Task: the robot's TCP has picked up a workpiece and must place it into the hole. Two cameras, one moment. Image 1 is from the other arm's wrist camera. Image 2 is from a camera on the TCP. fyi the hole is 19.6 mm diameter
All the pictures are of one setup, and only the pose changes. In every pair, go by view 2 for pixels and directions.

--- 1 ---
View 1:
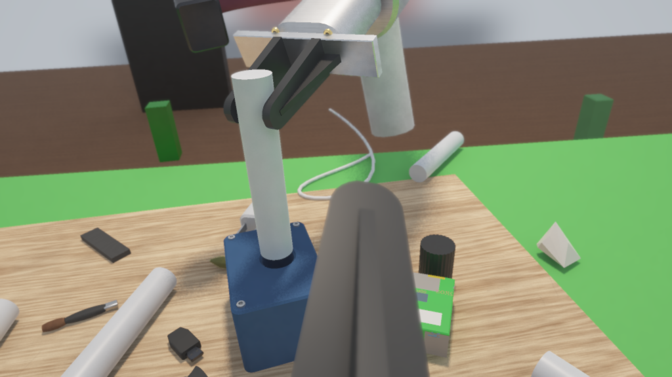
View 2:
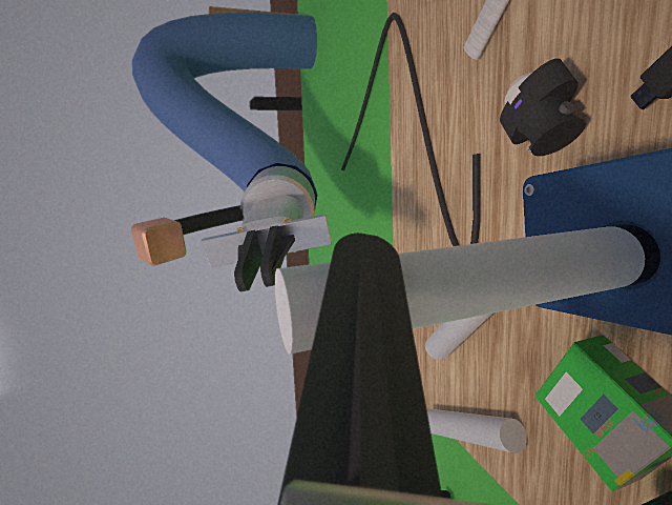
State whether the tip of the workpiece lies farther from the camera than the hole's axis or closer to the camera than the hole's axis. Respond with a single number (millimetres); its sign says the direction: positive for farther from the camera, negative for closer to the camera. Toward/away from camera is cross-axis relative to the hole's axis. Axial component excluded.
0

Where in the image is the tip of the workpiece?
[610, 257]

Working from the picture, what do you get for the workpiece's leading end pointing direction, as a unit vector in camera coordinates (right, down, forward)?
[0.95, -0.11, 0.31]

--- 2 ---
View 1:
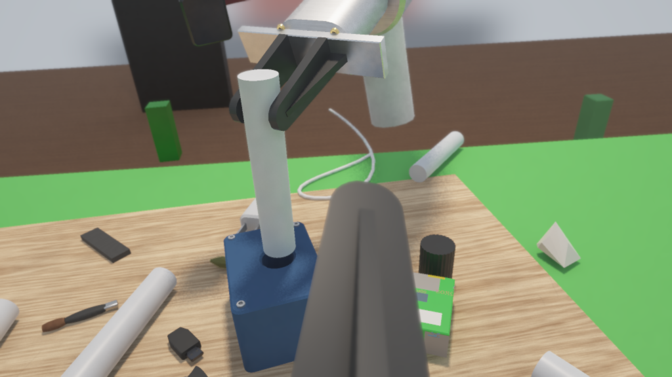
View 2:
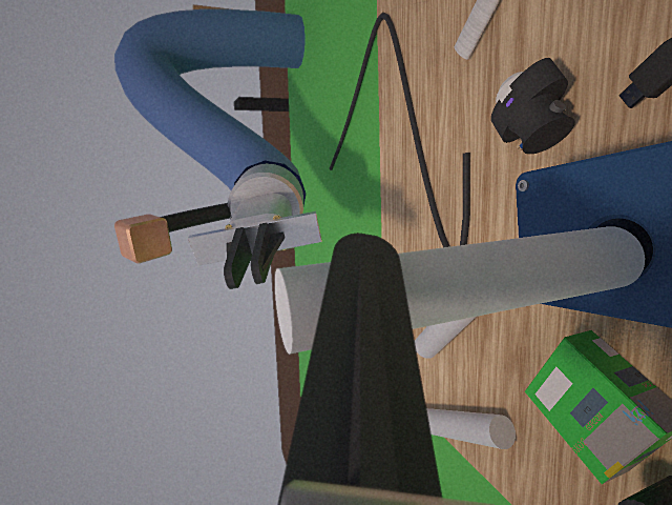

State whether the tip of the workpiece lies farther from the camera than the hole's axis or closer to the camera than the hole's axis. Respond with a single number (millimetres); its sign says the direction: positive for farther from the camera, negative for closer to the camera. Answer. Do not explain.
-1

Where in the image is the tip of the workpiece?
[610, 257]

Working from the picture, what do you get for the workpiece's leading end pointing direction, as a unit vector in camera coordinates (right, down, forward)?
[0.95, -0.11, 0.31]

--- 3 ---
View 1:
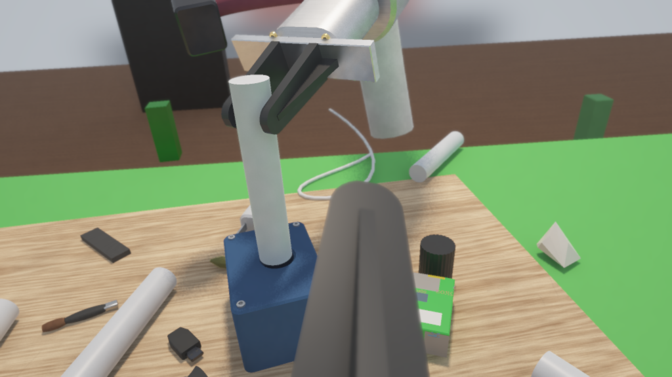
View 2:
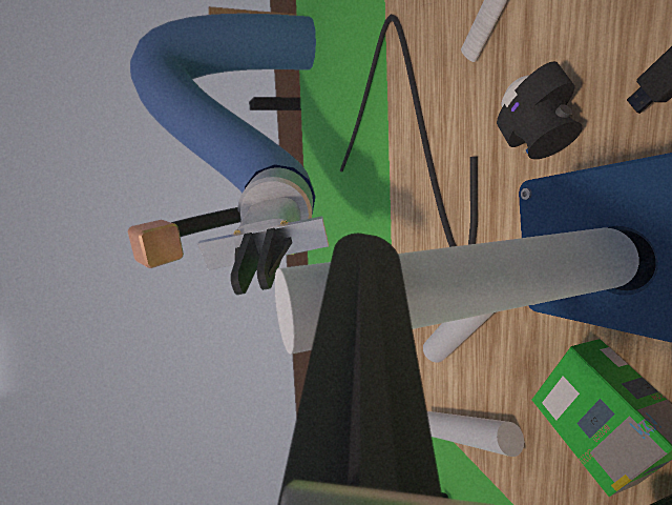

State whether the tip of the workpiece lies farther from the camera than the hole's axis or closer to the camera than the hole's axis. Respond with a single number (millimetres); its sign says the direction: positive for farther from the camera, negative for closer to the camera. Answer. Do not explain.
2

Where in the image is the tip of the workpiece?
[605, 258]

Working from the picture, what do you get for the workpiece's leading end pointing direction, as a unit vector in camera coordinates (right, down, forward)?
[0.94, -0.11, 0.33]
